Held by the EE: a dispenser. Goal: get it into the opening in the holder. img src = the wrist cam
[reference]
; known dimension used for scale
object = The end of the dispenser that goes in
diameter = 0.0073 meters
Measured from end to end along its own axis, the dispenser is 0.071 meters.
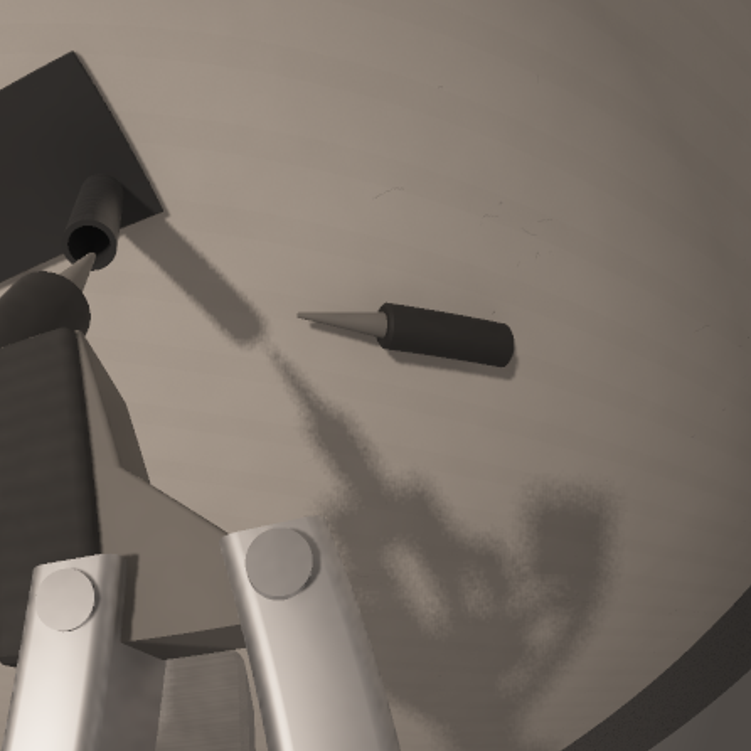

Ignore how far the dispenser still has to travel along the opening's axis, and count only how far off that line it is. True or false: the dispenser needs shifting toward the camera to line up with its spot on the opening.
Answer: False
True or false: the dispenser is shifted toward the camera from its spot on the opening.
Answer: True
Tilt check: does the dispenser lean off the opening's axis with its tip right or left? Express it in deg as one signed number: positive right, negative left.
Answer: +9
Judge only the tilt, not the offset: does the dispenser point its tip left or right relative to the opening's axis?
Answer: Right
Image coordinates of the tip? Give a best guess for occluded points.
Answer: (92, 255)
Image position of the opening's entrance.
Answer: (89, 245)
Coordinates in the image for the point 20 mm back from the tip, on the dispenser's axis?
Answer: (61, 294)
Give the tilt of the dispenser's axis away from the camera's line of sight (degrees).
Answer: 23°
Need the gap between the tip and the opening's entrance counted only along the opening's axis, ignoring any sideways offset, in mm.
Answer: 6.6 mm
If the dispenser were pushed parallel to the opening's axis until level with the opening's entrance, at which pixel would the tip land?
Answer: (94, 243)
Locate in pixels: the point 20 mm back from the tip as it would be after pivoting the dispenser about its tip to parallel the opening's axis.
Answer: (81, 301)
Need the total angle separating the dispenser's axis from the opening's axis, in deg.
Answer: 9°
